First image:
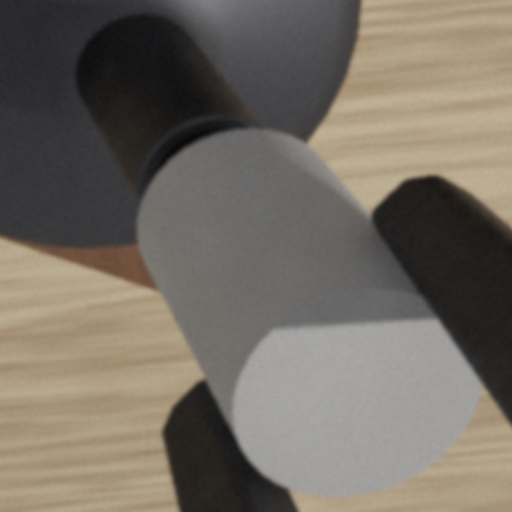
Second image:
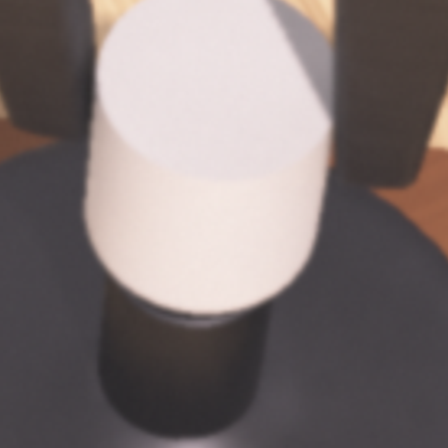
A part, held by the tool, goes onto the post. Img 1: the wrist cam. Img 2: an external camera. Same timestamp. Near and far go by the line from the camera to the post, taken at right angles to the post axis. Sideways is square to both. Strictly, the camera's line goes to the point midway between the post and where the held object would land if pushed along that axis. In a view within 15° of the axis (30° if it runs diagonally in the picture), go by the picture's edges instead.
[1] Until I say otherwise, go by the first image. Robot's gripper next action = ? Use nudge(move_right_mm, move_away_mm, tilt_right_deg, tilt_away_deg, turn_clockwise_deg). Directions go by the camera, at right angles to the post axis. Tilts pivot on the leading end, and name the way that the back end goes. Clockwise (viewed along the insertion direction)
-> nudge(-0.1, 0.2, 0, 0, 0)
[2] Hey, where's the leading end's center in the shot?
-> [237, 217]
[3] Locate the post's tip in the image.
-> [211, 182]
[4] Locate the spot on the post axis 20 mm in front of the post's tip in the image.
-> [321, 344]
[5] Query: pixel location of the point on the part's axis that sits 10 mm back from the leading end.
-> [291, 297]
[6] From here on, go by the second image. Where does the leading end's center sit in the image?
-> [201, 215]
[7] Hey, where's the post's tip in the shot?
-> [194, 249]
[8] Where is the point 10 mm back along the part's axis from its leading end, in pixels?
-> [209, 148]
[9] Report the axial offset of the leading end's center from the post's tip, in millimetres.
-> 5.3
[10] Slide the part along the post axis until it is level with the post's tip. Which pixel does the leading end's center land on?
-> [196, 248]
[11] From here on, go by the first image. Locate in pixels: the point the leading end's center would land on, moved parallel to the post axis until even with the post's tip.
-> [212, 180]
